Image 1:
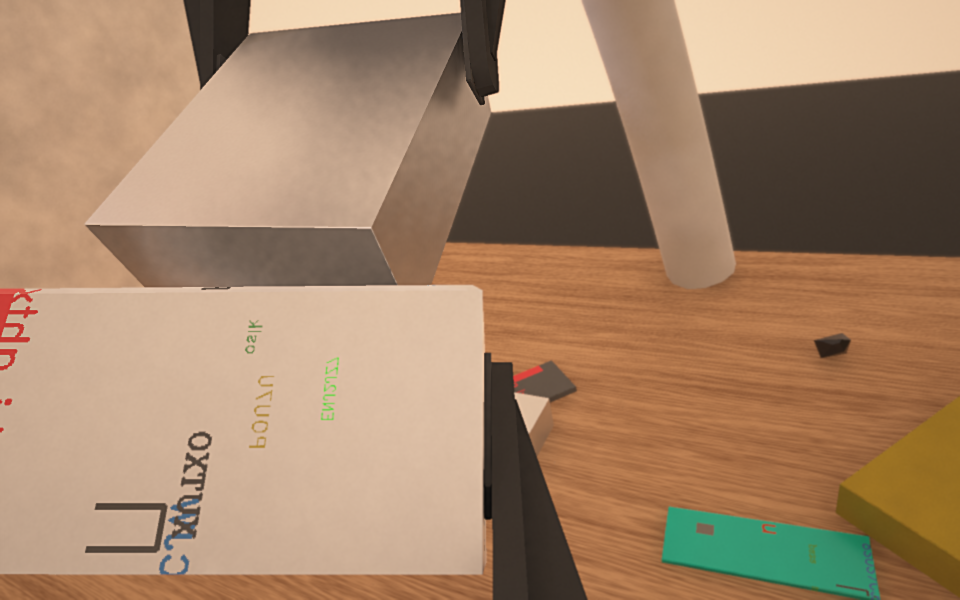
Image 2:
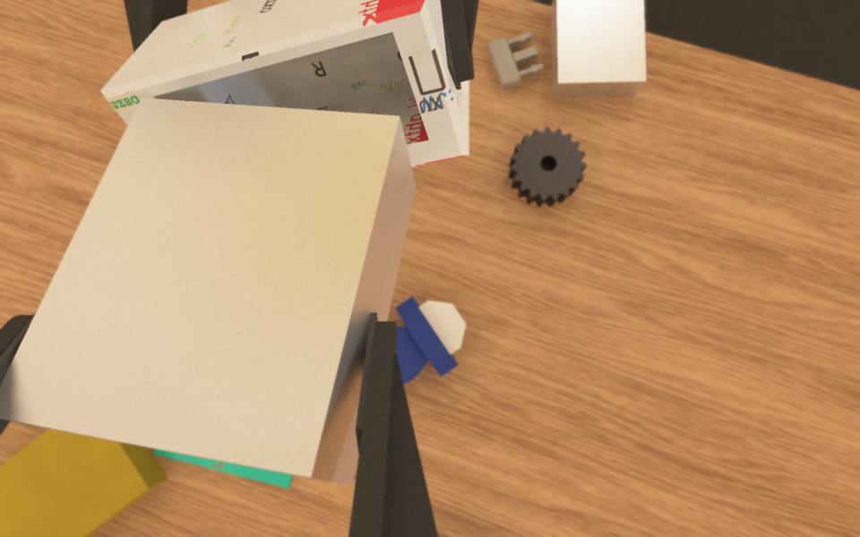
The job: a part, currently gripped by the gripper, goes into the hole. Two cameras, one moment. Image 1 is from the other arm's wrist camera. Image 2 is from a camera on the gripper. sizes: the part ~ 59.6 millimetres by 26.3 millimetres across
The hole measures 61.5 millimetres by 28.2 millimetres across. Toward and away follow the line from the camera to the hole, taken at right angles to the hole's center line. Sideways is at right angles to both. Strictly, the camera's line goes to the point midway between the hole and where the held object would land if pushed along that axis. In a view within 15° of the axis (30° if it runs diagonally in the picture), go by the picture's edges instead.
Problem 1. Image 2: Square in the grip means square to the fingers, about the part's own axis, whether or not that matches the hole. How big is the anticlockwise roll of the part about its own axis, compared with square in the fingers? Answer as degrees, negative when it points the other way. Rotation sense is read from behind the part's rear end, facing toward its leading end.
7
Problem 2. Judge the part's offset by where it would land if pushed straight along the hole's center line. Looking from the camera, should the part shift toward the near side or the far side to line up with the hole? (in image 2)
Near side
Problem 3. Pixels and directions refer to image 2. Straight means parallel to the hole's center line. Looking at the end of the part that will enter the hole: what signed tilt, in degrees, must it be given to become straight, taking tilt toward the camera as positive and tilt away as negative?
-20°
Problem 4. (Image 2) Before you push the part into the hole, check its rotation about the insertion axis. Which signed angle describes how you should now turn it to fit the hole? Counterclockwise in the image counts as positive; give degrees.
+12°
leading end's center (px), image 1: (252, 276)
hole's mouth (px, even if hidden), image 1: (242, 322)
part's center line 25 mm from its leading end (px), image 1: (303, 189)
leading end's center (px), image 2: (286, 144)
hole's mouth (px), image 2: (294, 118)
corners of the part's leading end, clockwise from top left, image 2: (141, 97), (399, 115), (416, 186), (200, 166)
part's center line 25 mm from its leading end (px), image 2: (255, 237)
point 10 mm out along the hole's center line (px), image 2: (285, 142)
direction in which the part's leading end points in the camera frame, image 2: [0.17, -0.91, 0.39]
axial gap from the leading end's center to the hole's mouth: 9.7 mm
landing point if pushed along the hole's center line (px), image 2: (295, 121)
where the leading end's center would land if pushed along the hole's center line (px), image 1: (245, 324)
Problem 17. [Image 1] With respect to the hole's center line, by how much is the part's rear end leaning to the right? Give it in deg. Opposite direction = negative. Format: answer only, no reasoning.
17
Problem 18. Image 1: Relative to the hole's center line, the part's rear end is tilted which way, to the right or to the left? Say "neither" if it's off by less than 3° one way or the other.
right
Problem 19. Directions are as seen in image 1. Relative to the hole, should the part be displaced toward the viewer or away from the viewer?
Toward the viewer
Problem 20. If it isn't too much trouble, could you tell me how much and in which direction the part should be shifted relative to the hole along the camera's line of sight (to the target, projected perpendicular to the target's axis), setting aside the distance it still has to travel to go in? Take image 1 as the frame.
0.8 mm toward the camera
